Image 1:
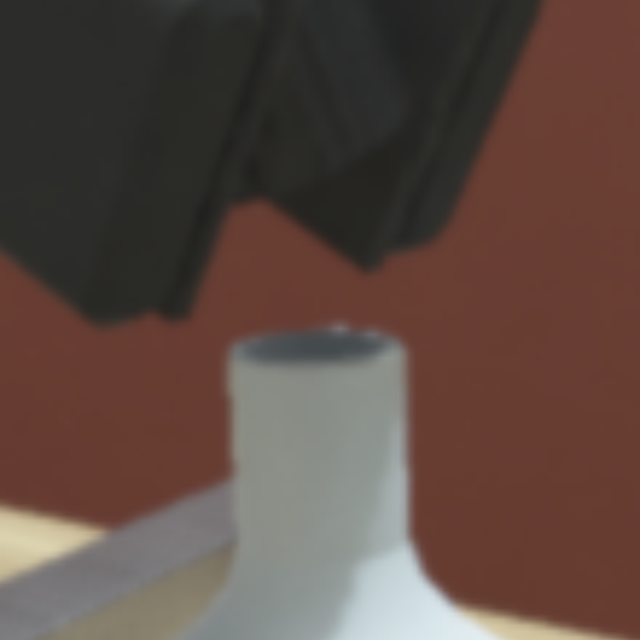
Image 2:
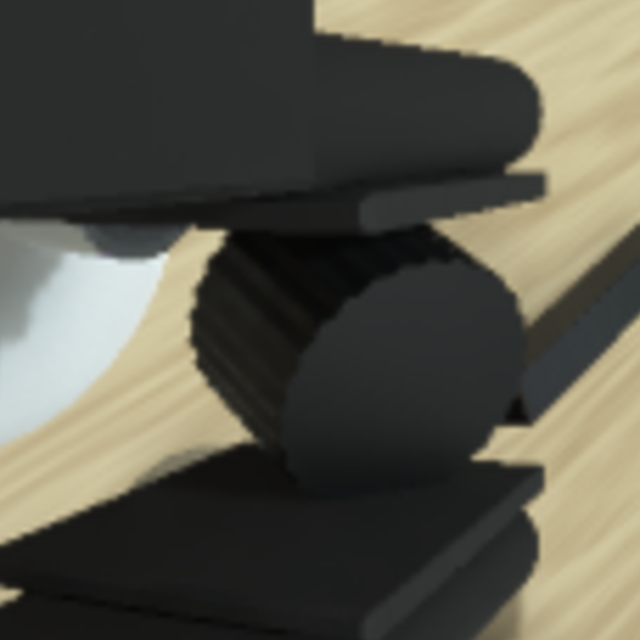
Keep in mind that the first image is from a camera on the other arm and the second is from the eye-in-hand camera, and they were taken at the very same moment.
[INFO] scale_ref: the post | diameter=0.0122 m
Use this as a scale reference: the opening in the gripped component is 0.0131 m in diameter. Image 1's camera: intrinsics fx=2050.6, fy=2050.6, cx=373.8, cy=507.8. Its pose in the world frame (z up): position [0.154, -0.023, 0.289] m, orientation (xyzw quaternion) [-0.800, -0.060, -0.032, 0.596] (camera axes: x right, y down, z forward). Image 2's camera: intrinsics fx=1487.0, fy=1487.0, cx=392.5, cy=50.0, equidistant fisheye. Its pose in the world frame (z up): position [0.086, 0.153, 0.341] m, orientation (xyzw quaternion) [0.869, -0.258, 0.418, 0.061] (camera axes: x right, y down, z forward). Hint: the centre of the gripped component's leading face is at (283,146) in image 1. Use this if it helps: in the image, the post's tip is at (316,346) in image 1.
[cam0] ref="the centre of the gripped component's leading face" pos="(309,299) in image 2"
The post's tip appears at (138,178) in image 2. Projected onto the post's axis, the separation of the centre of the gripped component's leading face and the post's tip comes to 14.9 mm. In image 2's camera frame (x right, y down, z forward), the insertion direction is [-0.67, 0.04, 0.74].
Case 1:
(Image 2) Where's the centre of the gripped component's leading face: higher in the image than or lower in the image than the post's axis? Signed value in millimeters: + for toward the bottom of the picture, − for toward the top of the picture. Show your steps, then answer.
Leading end at (309,299), post at (138,178)
Gap along the axis ≈ 14.9 mm
Pushed straight on, it lands at (183,280)
Its miss has a component of 96.7 px toward the bottom of the picture
Scale that way ≈ 13.6 px/mm
Offset = 96.7 / 13.6 = 7.1 mm
Answer: 7.1
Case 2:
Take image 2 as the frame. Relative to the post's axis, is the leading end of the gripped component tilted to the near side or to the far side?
Far side
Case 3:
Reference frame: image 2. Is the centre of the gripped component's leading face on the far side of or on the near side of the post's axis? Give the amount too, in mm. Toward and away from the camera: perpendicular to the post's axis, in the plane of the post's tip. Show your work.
Image 2: leading end at (309,299), post at (138,178)
Image 1: leading end at (283,146), post at (316,346)
Let g be the gap along the axis, d the offset away from image 2's camera, and s the offset downward in image 2
s ≈ 7.1 mm
In image 2 it looks 11.8 mm out along the axis: 0.54 g + 0.84 d - 0.05 s = 11.8
In image 1 it looks 12.8 mm out along the axis: 0.98 g - 0.15 d - 0.14 s = 12.8
Solving: g = 14.8 mm, d = 4.9 mm
Answer: Far side, 4.9 mm
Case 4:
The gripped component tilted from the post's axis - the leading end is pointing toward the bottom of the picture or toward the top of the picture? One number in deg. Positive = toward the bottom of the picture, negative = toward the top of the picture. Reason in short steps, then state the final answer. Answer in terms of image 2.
Leading end at (309,299)
10 mm back along its center line: (388,372)
If it were straight, that would be at (412,314)
The difference has a component of 60.1 px toward the bottom of the picture
At about 16.15 px/mm, that's 60.1 / 16.15 = 3.7 mm
Its rear end leans asin(3.7 / 10) = 22° that way, so its leading end points toward the top of the picture
Answer: -22
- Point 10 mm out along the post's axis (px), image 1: (311,203)
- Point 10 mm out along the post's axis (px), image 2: (218,183)
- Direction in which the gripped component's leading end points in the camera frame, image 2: [-0.53, -0.32, 0.79]
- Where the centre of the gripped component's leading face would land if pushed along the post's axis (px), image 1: (292,373)
